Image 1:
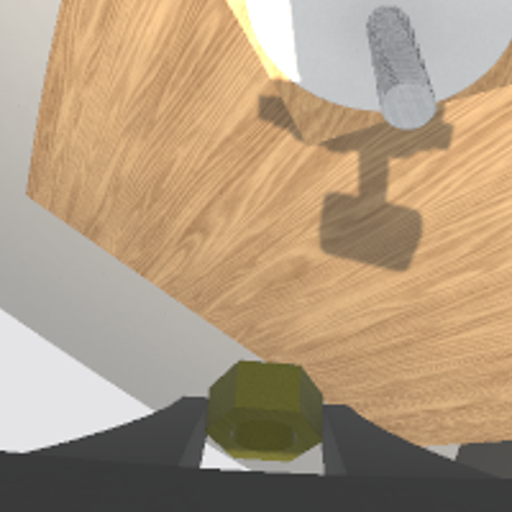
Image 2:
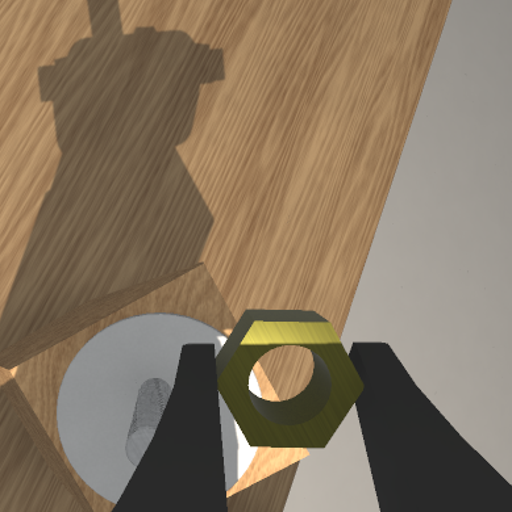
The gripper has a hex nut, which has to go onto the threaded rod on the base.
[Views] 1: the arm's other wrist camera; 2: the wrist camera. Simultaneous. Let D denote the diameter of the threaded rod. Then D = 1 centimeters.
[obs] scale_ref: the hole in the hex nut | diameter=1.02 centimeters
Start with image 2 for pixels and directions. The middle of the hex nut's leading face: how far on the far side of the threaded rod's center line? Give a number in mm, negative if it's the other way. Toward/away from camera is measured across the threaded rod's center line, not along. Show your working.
Image 2: leading end at (277, 365), threaded rod at (147, 449)
Image 1: leading end at (266, 390), threaded rod at (408, 107)
Let g be the gap along the axis, d the offset away from image 2's camera, and s the offset to the right in image 2
s ≈ 23.3 mm
In image 2 it looks -13.4 mm out along the axis: 0.42 g + 0.88 d - 0.21 s = -13.4
In image 1 it looks 37.6 mm out along the axis: 0.52 g - 0.81 d - 0.26 s = 37.6
Solving: g = 39.5 mm, d = -28.5 mm
Answer: -28.5

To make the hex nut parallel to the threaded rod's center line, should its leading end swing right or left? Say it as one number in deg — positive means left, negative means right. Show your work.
Leading end at (277, 365)
10 mm back along its center line: (292, 389)
If it were straight, that would be at (292, 388)
The difference has a component of 0.3 px right
At about 8.34 px/mm, that's 0.3 / 8.34 = 0.0 mm
Its rear end leans asin(0.0 / 10) = 0° that way
Answer: 0
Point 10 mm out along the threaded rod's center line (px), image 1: (416, 139)
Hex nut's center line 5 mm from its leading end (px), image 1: (265, 417)
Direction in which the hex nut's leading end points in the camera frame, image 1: [0.01, -0.80, 0.60]
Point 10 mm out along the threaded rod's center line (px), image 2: (144, 471)
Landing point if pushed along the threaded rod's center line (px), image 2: (243, 314)
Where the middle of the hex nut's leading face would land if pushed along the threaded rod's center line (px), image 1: (276, 225)

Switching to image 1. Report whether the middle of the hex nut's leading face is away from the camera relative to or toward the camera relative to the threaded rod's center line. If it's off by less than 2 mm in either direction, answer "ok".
Away
